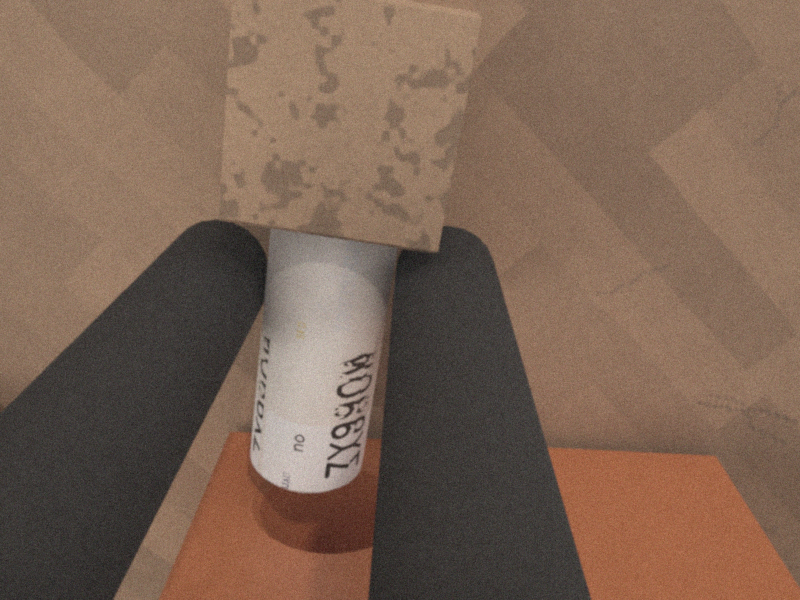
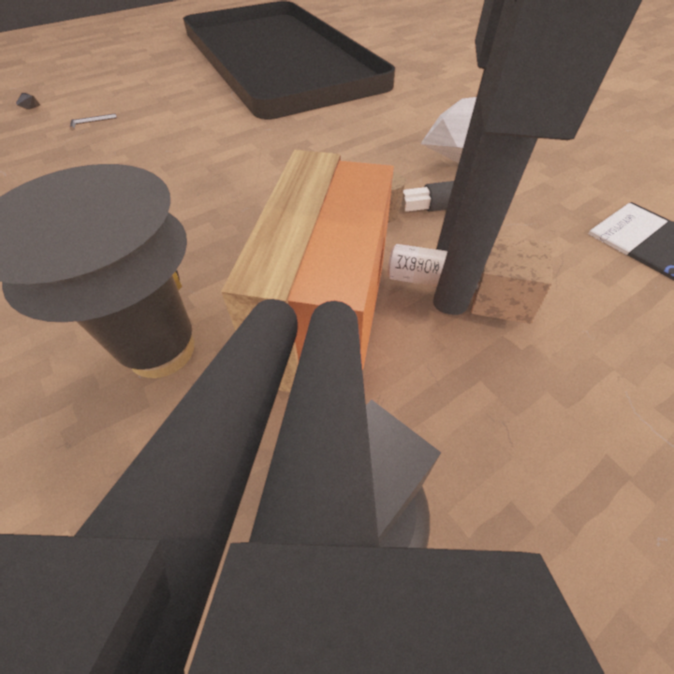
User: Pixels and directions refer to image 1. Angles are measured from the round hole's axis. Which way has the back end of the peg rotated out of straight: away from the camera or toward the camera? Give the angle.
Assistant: Toward the camera, 4°

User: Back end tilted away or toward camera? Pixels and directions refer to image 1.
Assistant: toward

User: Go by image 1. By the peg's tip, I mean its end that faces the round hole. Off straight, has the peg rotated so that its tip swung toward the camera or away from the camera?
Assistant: Away from the camera

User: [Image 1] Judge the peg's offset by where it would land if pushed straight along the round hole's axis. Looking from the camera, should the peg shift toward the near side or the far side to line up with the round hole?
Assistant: Near side

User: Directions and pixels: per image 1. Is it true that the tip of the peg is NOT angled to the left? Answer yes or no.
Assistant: no

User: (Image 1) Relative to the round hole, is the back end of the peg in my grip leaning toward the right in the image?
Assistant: Yes

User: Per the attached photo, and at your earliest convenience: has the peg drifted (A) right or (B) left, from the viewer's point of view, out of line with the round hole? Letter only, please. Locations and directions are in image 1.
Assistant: B

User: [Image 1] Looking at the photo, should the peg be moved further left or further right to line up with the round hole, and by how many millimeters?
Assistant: Further right, 3.9 mm
